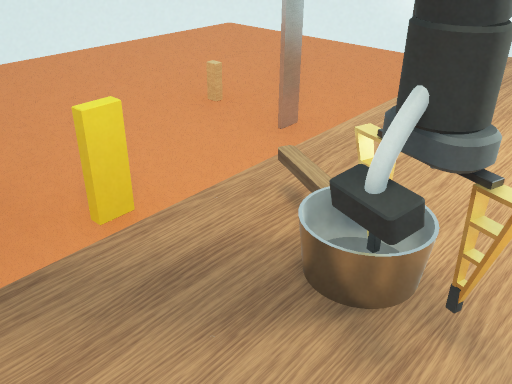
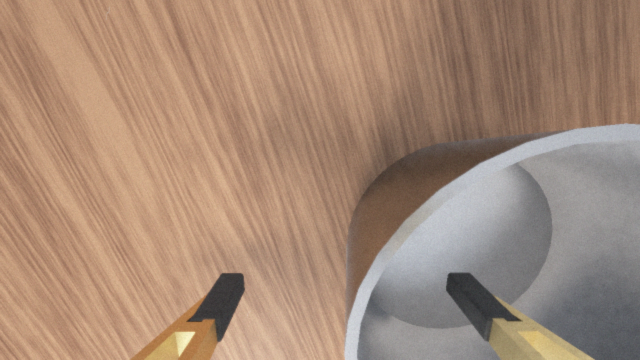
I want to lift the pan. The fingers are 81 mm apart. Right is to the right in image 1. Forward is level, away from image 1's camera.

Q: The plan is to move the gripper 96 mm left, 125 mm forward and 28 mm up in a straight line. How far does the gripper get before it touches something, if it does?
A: About 40 mm
